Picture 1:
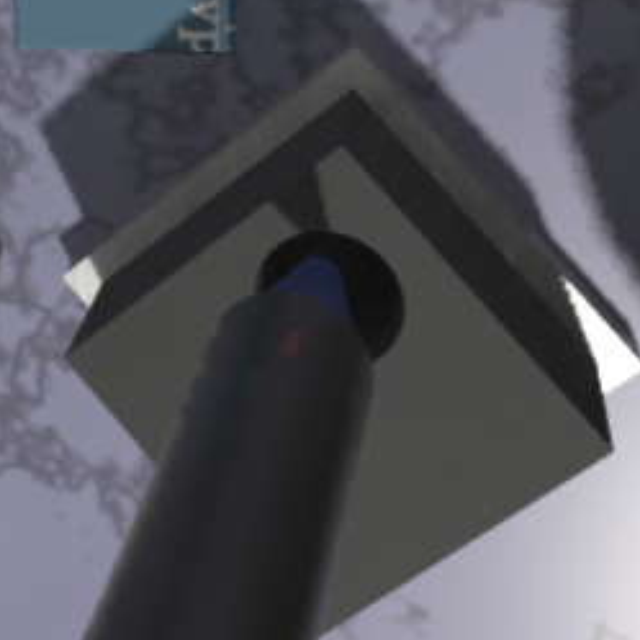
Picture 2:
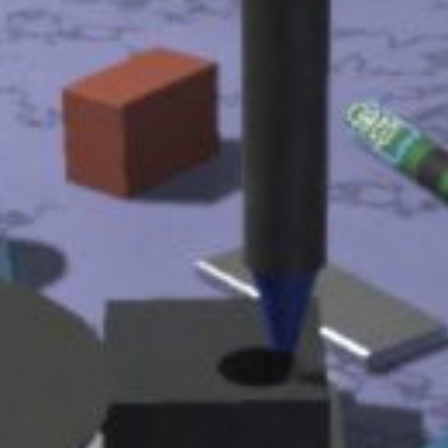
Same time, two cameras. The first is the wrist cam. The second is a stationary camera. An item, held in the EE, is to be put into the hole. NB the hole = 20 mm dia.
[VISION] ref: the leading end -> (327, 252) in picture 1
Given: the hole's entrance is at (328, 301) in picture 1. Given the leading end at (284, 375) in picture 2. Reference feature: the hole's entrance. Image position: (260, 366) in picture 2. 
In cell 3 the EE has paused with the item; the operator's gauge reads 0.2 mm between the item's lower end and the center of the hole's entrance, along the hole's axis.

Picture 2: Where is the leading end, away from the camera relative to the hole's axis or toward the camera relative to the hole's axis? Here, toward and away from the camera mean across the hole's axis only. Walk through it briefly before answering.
Picture 2: leading end at (284, 375), hole at (260, 366)
Picture 1: leading end at (327, 252), hole at (328, 301)
Let g be the gap along the axis, d the offset away from picture 2's camera, and s the offset to the right in picture 2
s ≈ 5.5 mm
In picture 2 it looks -1.9 mm out along the axis: 0.88 g + 0.47 d = -1.9
In picture 1 it looks -1.2 mm across the axis (right is positive): -0.66 d - 0.75 s = -1.2
Solving: g = 0.2 mm, d = -4.4 mm
=> Toward
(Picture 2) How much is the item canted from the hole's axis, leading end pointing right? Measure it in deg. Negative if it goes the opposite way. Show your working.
Leading end at (284, 375)
50 mm back along its center line: (285, 164)
If it were straight, that would be at (284, 171)
The difference has a component of 1.5 px right
At about 4.59 px/mm, that's 1.5 / 4.59 = 0.3 mm
Its tail end leans asin(0.3 / 50) = 0° that way
=> 0
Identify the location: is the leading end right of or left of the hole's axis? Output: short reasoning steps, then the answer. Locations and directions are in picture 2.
Leading end at (284, 375), hole at (260, 366)
Gap along the axis ≈ 0.2 mm
Pushed straight in, it lands at (284, 375)
Its miss has a component of 24.1 px right
Scale that way ≈ 4.37 px/mm
Offset = 24.1 / 4.37 = 5.5 mm
=> Right
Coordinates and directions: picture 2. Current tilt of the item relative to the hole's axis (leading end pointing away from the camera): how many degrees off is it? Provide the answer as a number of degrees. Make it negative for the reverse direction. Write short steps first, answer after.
If it were straight, the item would be seen about 62° from end-on
It's seen about 67° from end-on
Its tail end leans 67 - 62 = 5° away from the camera, so its leading end points toward the camera
=> -5
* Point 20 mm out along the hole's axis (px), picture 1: (314, 380)
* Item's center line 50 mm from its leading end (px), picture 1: (250, 492)
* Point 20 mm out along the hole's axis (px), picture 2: (259, 288)
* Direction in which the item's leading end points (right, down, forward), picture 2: [-0.01, 0.89, 0.45]
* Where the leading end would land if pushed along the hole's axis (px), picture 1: (327, 251)
